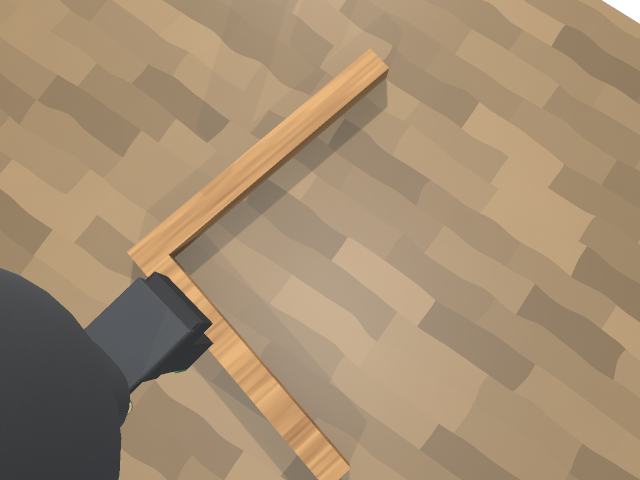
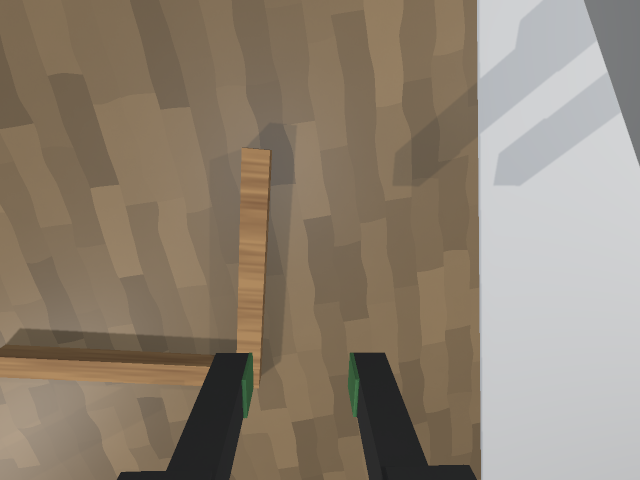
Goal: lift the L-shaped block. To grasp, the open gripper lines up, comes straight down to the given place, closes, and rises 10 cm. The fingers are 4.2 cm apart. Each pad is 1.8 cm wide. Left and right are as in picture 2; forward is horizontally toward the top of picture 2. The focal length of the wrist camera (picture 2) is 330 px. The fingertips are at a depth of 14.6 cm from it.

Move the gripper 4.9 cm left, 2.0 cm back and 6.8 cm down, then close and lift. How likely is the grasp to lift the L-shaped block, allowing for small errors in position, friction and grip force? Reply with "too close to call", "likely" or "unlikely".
too close to call

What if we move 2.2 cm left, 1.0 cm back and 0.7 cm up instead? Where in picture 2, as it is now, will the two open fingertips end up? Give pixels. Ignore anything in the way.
[200, 401] and [299, 400]
